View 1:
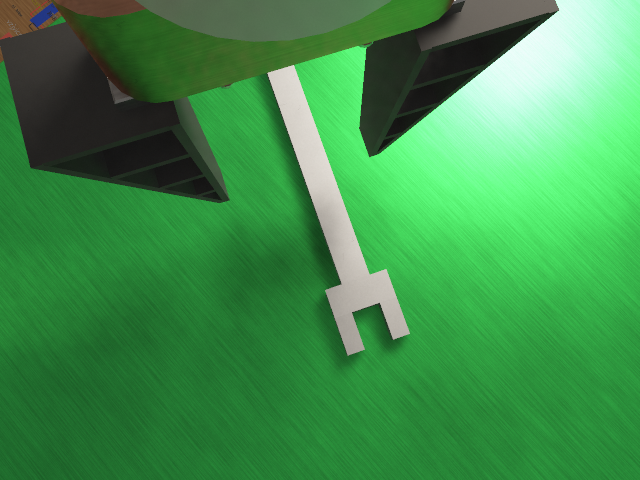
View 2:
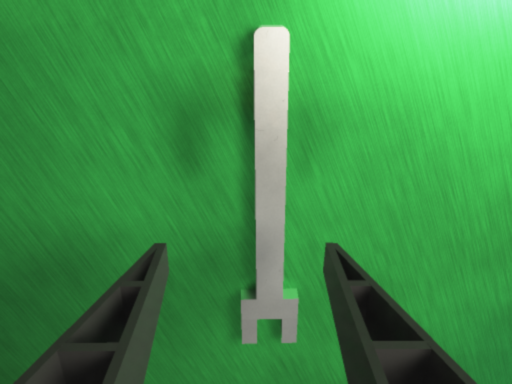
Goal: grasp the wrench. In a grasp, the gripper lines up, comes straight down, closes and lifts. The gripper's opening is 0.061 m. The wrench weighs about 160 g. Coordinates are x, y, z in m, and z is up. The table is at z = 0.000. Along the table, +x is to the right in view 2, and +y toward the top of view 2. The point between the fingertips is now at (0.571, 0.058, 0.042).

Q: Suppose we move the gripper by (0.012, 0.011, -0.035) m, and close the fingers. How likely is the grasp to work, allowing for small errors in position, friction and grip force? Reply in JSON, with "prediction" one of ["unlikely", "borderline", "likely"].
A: {"prediction": "borderline"}

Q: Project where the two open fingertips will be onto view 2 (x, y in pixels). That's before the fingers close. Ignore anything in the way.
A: (204, 190) and (339, 190)
